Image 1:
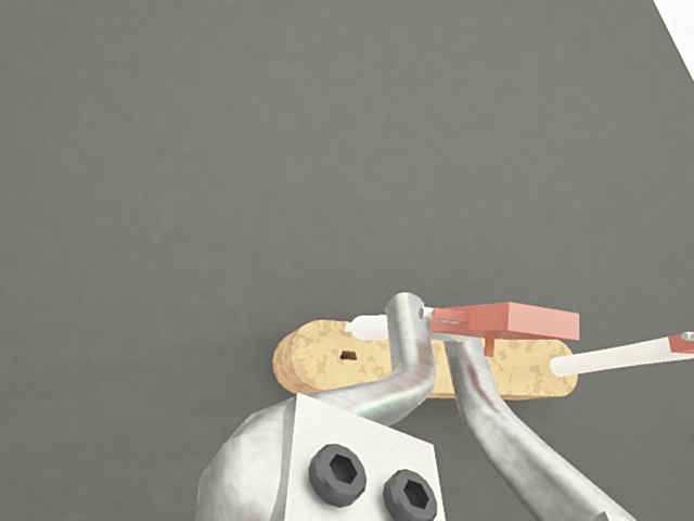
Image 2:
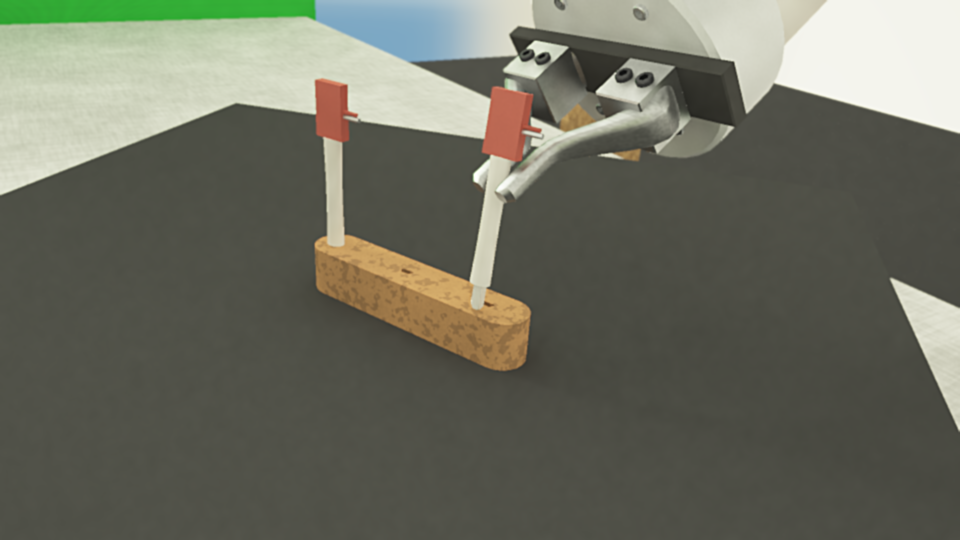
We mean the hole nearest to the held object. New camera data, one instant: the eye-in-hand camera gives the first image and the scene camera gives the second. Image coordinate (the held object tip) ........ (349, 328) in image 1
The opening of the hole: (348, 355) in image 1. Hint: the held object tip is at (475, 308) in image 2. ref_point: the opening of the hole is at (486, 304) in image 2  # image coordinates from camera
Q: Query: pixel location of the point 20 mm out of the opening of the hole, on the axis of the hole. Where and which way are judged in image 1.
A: (382, 342)

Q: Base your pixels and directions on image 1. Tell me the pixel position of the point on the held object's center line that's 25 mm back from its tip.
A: (394, 327)

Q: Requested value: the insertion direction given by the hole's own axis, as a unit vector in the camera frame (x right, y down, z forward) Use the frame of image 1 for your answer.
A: [-0.38, 0.30, 0.87]

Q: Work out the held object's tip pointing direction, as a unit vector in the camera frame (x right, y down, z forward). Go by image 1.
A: [-0.38, 0.14, 0.92]

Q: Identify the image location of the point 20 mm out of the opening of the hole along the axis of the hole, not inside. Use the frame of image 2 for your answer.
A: (491, 249)

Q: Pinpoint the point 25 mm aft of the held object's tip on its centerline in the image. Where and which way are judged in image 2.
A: (488, 235)

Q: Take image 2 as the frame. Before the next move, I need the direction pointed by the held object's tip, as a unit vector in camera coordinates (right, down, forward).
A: [-0.16, 0.93, 0.32]

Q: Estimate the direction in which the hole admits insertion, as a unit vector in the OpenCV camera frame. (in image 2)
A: [-0.06, 0.89, 0.46]

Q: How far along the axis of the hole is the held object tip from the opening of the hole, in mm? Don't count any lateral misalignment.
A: 1.3 mm

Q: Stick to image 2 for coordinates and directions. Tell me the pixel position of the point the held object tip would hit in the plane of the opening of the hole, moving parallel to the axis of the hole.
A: (475, 311)

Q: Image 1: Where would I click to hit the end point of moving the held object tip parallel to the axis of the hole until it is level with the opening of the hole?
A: (348, 329)

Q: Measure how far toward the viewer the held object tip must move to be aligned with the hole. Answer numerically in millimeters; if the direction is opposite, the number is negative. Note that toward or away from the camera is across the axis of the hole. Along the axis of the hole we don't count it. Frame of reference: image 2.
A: -5.7

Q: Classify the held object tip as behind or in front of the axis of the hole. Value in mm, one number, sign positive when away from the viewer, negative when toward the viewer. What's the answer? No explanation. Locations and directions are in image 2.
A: -5.7

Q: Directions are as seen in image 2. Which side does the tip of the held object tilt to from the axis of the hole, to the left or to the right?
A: Left

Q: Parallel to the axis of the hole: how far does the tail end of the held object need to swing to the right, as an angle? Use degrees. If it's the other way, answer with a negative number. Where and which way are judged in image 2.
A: -5

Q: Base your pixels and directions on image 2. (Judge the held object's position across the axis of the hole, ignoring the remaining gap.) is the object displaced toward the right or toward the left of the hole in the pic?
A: toward the left

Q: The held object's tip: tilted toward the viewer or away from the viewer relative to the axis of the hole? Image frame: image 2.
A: Toward

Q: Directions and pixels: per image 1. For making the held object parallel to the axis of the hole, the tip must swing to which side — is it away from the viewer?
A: No

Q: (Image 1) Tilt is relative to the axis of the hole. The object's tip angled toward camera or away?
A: away
